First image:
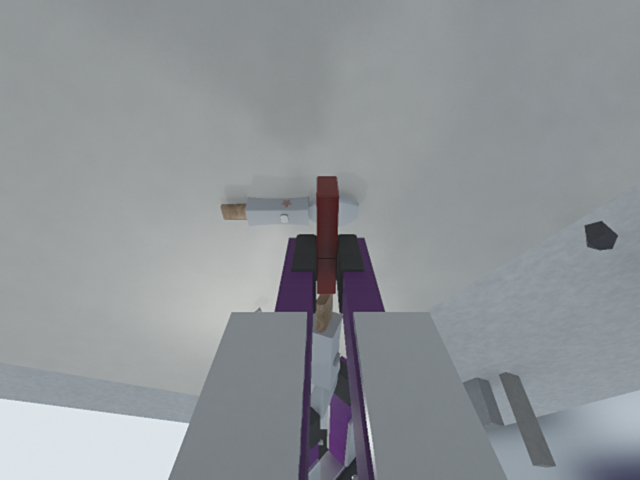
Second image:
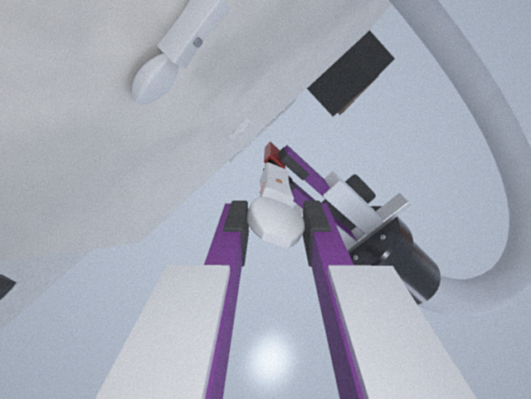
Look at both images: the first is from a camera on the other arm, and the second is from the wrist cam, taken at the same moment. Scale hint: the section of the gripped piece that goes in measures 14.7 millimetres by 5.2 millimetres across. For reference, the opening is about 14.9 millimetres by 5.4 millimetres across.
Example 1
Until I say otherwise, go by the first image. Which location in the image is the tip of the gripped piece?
(324, 295)

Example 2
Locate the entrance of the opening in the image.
(326, 281)

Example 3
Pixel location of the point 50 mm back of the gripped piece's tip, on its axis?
(324, 358)

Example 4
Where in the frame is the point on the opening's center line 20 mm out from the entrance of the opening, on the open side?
(325, 311)

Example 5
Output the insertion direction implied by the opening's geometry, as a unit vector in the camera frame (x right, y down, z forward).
[0.00, -0.82, -0.57]

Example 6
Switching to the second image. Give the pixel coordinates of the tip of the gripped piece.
(273, 167)

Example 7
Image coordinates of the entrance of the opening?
(274, 165)

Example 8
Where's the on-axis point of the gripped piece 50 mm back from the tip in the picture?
(274, 193)

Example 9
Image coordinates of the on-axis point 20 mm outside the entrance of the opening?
(275, 173)

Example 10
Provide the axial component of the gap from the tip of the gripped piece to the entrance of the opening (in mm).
10.5 mm

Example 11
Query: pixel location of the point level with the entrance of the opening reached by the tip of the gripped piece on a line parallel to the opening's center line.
(273, 163)

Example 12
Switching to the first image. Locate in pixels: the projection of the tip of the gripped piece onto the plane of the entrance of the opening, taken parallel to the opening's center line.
(324, 278)

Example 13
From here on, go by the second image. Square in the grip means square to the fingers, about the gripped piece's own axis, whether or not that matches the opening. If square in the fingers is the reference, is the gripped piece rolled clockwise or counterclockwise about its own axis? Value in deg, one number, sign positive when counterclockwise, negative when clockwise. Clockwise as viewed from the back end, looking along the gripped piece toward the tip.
-21.9

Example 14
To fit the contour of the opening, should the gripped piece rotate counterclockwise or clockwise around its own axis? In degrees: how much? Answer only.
Clockwise, 21.7°

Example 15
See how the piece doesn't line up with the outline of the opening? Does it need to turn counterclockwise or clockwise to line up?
clockwise

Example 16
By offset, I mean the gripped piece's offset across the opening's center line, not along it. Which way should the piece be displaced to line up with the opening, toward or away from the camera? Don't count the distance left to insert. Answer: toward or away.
away

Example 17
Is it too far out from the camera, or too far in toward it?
Too far in toward the camera, 1.6 mm.

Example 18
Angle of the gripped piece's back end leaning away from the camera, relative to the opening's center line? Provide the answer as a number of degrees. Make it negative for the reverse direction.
0.0

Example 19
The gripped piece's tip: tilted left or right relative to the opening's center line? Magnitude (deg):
0.0°
